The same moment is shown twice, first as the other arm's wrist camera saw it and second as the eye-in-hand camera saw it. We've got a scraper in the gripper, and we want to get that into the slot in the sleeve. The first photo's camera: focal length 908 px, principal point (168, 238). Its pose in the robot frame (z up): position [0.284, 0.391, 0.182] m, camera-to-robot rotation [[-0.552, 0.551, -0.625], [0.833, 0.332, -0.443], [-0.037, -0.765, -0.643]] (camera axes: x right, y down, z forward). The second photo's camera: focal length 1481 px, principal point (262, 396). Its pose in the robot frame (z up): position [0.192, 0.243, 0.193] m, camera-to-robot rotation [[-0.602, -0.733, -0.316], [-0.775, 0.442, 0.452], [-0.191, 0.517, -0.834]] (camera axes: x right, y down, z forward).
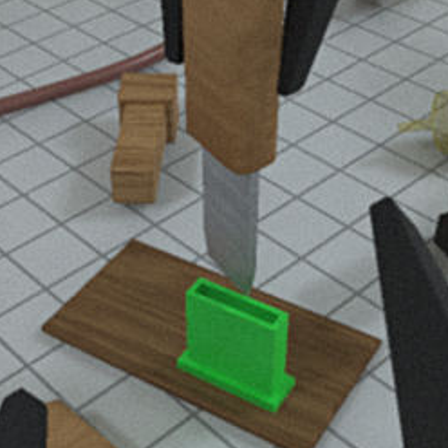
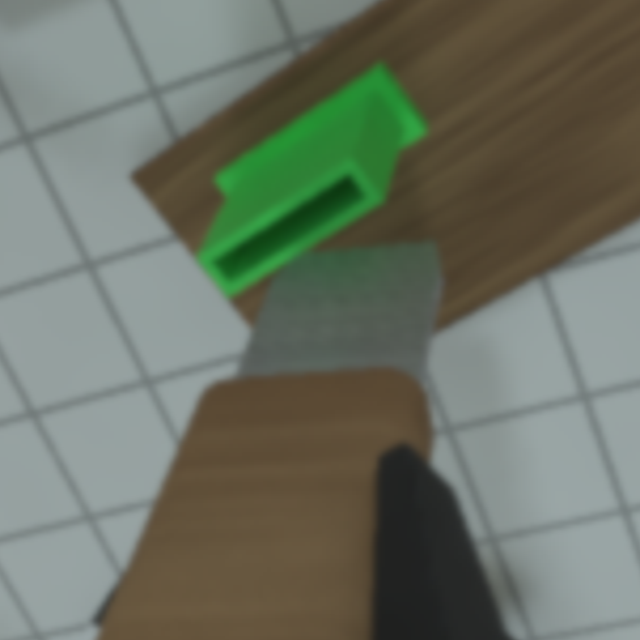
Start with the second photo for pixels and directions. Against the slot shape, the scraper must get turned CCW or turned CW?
CCW

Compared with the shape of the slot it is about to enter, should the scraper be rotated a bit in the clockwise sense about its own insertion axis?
No

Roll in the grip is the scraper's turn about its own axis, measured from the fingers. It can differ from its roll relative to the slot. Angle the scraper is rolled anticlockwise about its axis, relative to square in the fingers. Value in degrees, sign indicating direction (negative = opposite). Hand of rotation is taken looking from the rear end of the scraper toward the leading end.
-27
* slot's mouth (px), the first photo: (236, 303)
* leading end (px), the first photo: (228, 275)
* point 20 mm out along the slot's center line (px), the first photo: (237, 239)
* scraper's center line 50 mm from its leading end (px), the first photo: (230, 99)
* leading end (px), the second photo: (365, 251)
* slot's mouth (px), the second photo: (287, 230)
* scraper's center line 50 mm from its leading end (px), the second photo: (296, 486)
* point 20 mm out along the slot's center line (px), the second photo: (255, 306)
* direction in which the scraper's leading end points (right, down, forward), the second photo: [0.19, -0.52, 0.83]
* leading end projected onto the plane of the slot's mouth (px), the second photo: (365, 250)
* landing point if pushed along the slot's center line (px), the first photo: (228, 275)
